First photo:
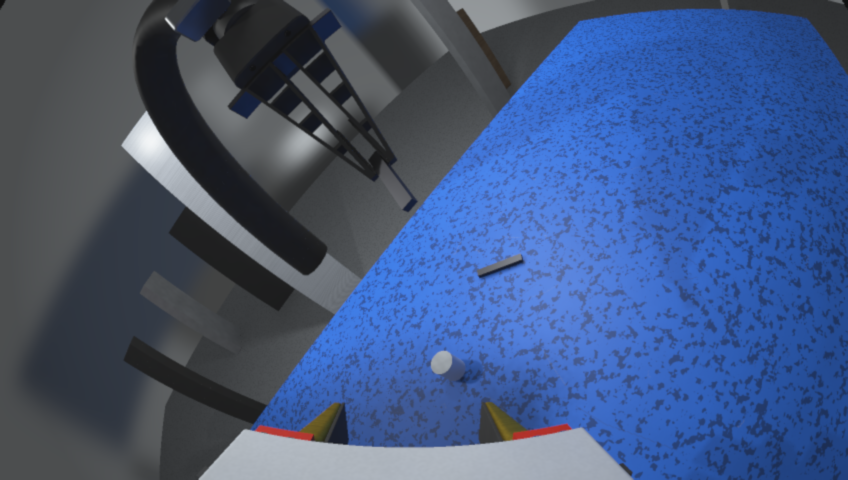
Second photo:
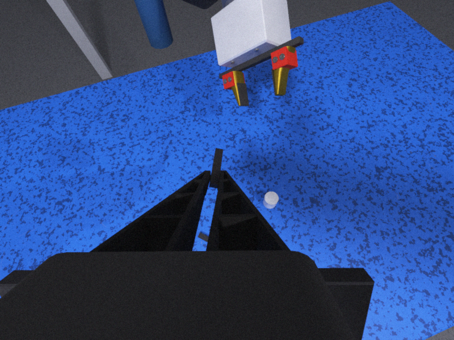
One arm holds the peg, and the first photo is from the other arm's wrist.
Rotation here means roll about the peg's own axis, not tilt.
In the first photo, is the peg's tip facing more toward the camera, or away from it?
Toward
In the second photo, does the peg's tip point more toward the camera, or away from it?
Away
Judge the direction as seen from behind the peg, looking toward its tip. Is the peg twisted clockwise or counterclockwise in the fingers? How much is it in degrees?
13.4 degrees clockwise
